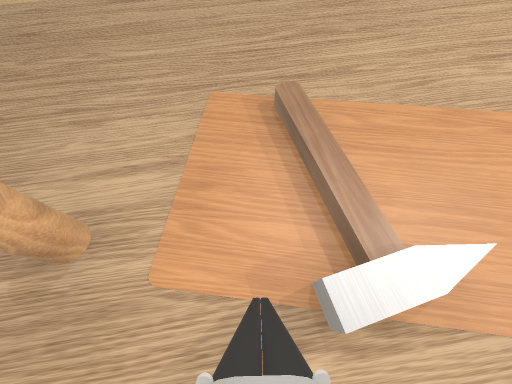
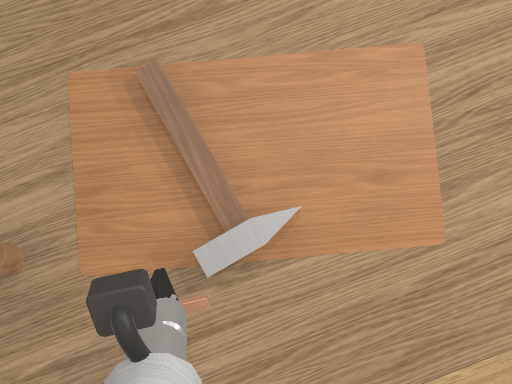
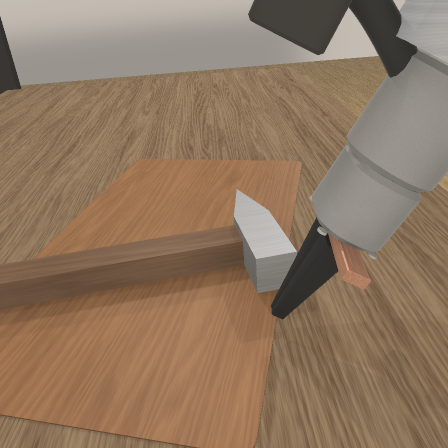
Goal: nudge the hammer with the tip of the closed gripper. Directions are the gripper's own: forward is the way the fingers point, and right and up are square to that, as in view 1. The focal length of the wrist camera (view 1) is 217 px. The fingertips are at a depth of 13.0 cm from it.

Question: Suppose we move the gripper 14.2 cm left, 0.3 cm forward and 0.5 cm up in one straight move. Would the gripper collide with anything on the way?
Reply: No.

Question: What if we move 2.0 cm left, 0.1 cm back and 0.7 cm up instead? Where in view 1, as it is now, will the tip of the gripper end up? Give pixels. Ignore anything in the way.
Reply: (227, 293)

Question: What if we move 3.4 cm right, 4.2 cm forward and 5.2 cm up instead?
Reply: (300, 207)

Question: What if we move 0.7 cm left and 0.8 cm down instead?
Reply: (249, 317)
